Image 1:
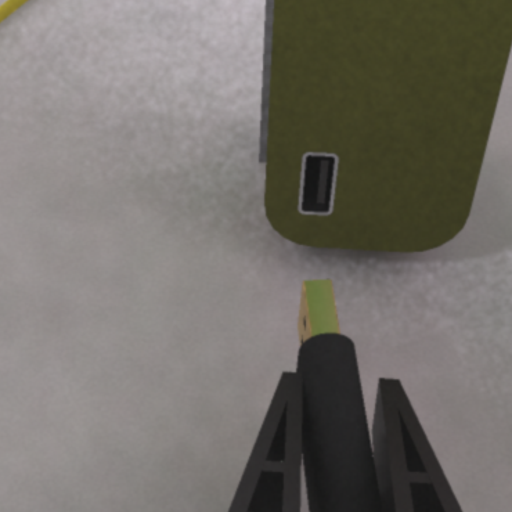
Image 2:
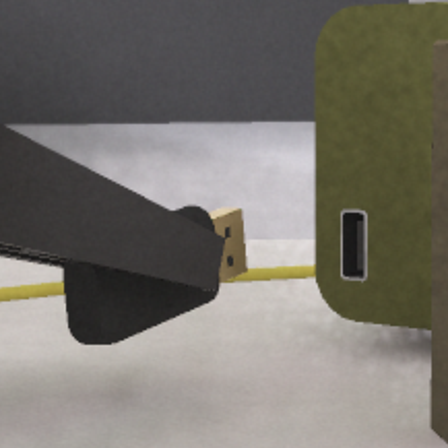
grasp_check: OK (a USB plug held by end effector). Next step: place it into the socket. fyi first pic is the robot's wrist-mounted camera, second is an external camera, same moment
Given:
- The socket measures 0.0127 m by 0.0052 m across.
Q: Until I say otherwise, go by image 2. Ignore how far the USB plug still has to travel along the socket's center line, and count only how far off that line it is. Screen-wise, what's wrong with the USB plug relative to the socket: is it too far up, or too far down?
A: It's too far up on the screen.
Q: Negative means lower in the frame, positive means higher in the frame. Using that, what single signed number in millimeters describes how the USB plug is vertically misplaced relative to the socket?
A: +3.5 mm
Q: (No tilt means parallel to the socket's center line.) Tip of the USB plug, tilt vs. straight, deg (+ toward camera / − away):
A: -7.3°
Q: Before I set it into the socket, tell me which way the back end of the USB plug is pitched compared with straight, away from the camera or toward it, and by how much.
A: Toward the camera by 7.3°
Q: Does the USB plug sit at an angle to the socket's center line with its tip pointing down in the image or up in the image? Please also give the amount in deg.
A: 9.0° up
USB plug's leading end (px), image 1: (313,303)
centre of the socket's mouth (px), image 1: (317,184)
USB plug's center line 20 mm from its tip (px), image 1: (329,411)
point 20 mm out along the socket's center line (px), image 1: (315,256)
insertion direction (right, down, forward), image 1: [0.11, -0.74, 0.66]
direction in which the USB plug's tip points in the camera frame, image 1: [-0.04, -0.83, 0.56]
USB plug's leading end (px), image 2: (235,239)
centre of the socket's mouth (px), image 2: (353,245)
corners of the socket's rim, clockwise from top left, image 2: (343,212), (364,213), (364,278), (343,276)
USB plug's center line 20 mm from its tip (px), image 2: (174,263)
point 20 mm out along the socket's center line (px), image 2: (288,252)
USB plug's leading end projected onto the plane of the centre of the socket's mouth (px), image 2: (353,227)
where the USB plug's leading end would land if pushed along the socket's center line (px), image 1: (318,168)
